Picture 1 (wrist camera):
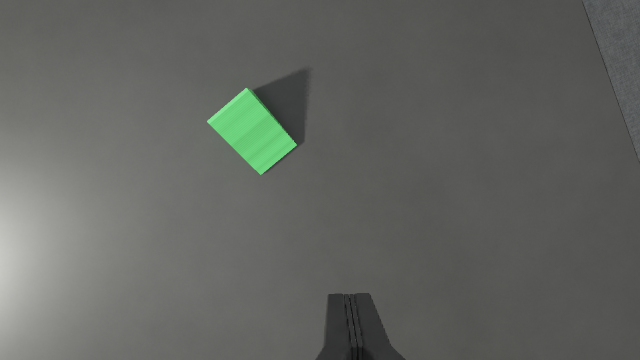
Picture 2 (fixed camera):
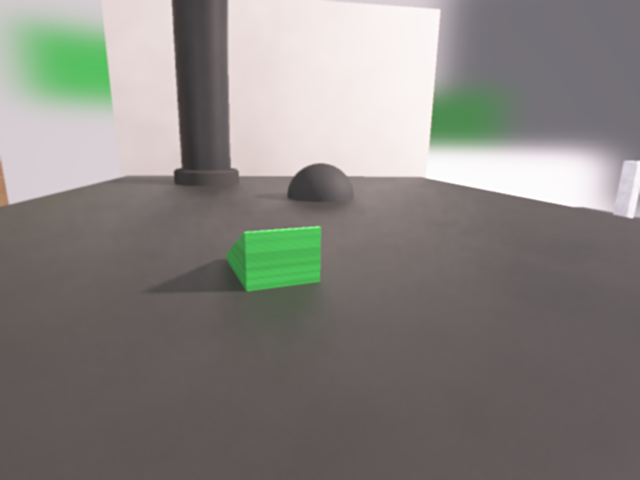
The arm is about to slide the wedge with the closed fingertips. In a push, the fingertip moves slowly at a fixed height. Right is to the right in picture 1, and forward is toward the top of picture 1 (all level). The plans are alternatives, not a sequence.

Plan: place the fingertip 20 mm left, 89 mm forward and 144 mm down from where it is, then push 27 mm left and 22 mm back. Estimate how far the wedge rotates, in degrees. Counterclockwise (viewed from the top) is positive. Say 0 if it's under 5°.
9

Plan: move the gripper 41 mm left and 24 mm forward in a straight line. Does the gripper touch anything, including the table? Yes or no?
No

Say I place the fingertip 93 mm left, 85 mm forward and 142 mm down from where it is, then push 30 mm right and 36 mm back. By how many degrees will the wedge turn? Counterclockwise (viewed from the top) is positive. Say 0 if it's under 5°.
43

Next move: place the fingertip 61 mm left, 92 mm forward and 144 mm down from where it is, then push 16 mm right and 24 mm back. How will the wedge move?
It slides, and turns clockwise by about 40° (seen from above).

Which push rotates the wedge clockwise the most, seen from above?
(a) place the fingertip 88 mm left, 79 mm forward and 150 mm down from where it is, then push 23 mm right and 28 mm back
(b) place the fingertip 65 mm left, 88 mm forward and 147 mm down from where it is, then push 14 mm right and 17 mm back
(b)
